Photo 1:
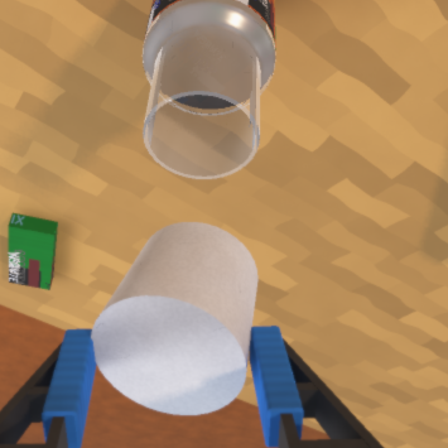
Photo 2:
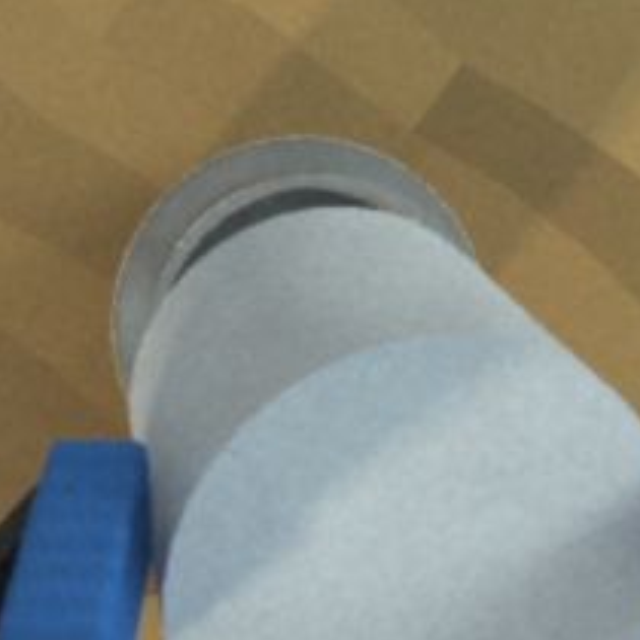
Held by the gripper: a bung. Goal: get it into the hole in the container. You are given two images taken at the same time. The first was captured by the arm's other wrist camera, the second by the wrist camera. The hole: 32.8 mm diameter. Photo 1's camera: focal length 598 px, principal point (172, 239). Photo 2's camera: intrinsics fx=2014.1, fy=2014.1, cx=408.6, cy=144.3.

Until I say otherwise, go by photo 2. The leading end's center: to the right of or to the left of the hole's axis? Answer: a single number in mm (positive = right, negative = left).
-2.6

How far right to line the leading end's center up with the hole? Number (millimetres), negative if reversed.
2.6
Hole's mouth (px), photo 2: (320, 346)
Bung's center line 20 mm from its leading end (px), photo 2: (387, 507)

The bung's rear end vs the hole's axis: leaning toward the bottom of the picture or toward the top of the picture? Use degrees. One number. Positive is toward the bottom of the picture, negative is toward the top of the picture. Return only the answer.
17.6

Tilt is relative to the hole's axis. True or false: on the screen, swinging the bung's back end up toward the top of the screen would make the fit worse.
False
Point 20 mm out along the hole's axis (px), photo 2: (332, 362)
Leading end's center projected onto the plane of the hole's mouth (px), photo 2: (295, 346)
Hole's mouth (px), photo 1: (200, 138)
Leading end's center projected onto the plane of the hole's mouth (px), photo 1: (209, 139)
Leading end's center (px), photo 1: (198, 273)
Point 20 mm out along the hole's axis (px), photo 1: (196, 186)
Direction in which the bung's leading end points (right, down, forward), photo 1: [0.25, -0.54, 0.80]
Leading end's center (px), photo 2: (325, 392)

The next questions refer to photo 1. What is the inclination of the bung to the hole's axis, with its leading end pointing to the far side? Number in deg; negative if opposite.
17.4

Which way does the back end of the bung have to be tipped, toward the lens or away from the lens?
Away from the lens
